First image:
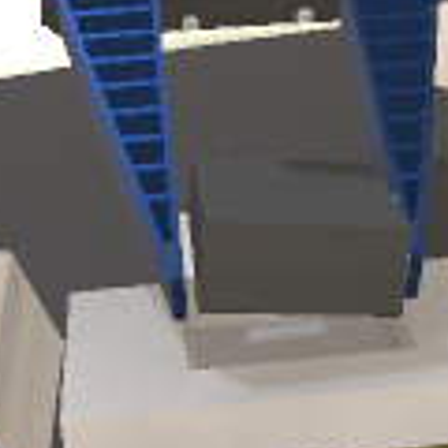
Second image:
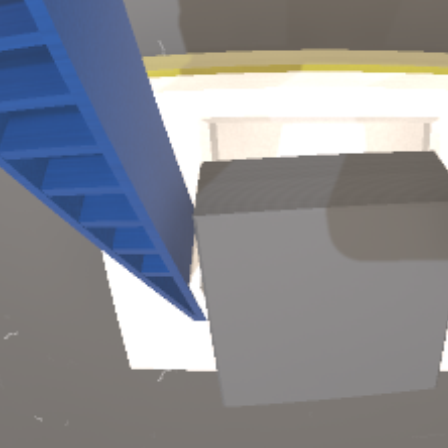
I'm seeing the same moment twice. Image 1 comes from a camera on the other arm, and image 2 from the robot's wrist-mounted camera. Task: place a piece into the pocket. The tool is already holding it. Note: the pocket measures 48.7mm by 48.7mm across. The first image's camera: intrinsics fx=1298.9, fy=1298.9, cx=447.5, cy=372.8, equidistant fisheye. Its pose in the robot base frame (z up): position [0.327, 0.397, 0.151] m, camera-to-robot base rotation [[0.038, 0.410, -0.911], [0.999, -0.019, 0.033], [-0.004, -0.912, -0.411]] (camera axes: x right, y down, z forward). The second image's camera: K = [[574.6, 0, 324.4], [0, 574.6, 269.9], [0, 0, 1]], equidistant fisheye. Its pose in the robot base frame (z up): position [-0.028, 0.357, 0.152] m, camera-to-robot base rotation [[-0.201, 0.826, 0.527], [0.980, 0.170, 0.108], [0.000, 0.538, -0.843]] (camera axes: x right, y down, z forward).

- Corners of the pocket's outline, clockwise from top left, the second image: [207, 126], [432, 126], [415, 309], [225, 308]
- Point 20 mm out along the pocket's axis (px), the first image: [286, 239]
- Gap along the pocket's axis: 10.8 mm
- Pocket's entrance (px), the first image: [290, 317]
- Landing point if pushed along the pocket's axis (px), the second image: [320, 228]
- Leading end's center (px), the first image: [288, 276]
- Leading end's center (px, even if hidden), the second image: [319, 251]
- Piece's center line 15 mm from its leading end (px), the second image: [328, 294]

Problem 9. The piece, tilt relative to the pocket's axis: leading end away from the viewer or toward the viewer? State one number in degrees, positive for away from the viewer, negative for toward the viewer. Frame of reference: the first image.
2.4

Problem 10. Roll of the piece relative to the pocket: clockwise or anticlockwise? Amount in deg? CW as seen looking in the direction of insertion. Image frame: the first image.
0.0°
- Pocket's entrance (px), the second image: [320, 224]
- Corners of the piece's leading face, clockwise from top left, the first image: [189, 240], [363, 245], [398, 316], [200, 313]

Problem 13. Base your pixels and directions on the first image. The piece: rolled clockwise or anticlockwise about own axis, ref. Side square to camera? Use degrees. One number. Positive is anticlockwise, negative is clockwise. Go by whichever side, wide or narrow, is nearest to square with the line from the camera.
9.0
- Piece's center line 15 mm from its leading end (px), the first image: [293, 217]
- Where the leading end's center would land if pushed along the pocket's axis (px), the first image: [290, 318]

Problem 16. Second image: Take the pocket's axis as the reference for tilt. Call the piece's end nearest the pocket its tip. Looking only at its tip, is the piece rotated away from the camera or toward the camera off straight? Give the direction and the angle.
Toward the camera, 3.0°
